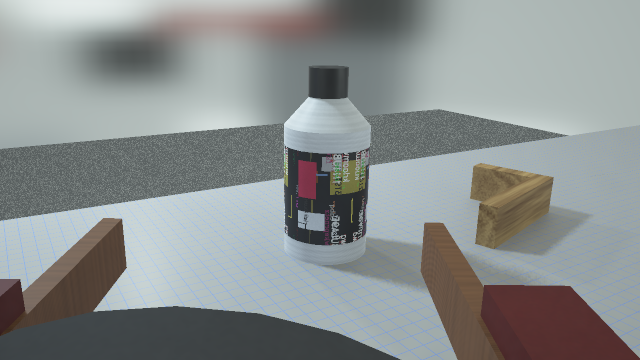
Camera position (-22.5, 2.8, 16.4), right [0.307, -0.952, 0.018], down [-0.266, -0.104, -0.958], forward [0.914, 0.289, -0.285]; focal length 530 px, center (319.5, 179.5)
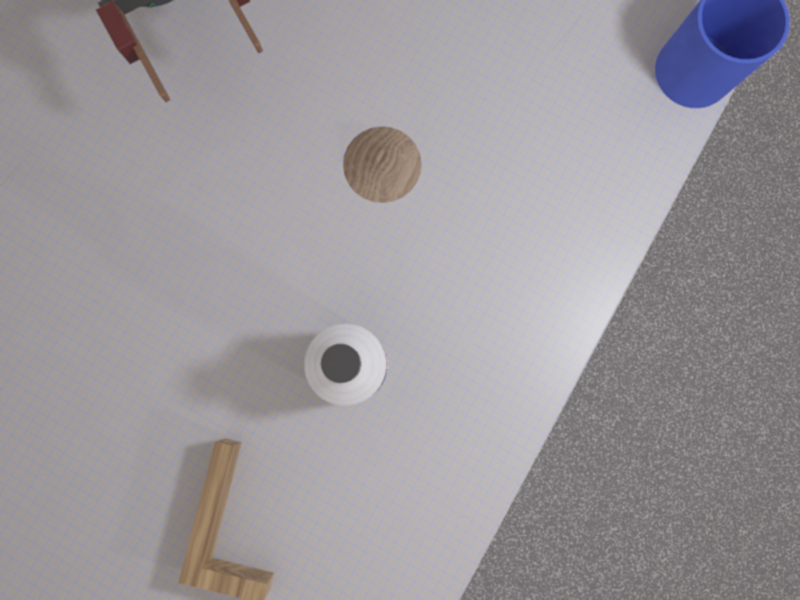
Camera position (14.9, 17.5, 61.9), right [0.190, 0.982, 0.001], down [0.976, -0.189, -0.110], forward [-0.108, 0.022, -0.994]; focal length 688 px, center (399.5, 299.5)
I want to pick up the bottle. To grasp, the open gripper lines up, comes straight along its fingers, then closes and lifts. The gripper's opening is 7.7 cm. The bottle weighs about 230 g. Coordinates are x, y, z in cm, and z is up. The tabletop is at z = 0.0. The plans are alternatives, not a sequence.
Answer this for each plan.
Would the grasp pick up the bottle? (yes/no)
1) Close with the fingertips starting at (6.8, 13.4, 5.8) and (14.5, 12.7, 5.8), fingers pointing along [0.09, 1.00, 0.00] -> no
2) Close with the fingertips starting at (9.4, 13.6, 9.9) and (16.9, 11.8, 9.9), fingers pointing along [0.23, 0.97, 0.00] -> yes
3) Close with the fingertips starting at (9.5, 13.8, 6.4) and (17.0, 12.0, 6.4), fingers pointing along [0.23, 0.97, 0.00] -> yes
